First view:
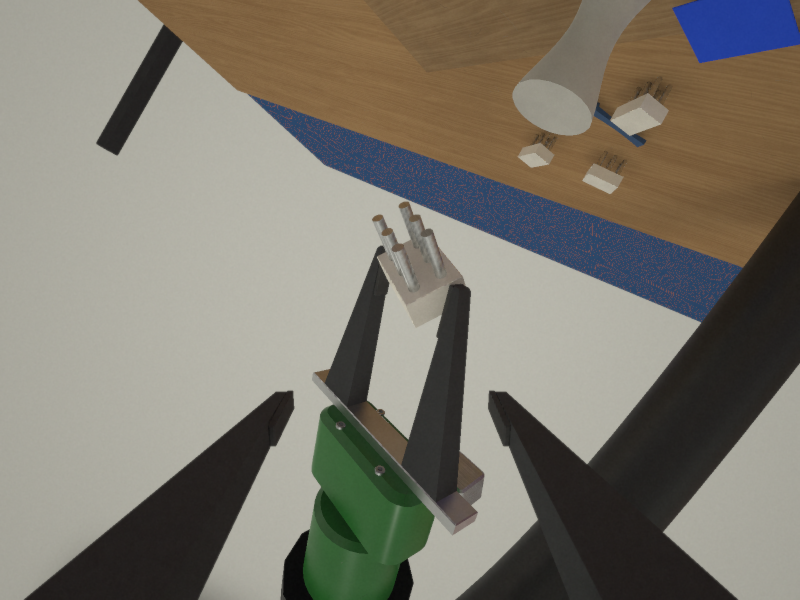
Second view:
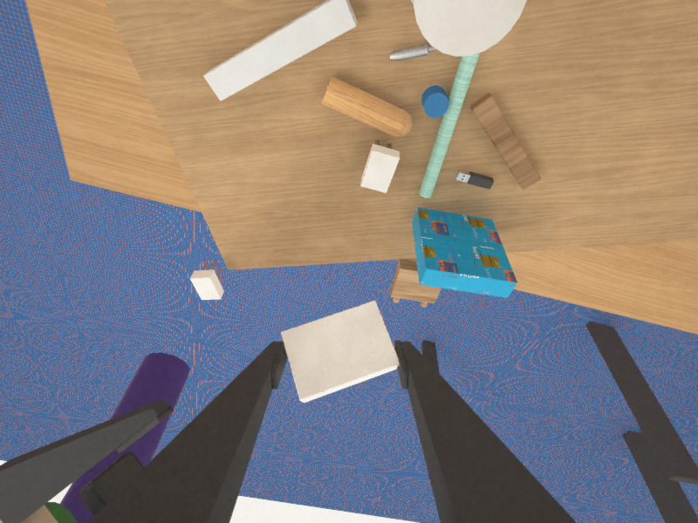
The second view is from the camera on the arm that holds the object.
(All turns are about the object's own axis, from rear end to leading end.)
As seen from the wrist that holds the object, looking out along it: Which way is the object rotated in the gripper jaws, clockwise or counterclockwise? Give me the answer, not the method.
Counterclockwise
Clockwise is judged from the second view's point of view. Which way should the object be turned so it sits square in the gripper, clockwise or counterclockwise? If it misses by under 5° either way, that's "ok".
Clockwise
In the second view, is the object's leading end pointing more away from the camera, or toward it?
Away
